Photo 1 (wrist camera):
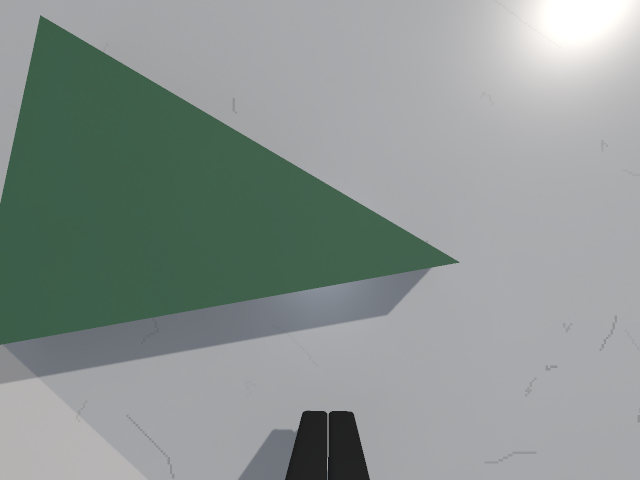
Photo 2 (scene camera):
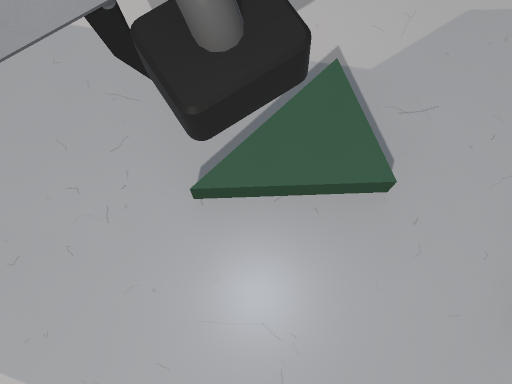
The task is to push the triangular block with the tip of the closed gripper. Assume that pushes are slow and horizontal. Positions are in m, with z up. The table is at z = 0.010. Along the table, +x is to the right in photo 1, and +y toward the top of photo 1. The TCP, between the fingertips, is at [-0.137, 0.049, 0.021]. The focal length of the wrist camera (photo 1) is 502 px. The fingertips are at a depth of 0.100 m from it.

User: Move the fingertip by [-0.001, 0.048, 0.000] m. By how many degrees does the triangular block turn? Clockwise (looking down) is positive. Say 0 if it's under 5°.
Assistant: -27

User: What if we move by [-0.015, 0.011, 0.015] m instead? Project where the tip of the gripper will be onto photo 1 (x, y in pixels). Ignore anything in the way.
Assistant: [240, 410]
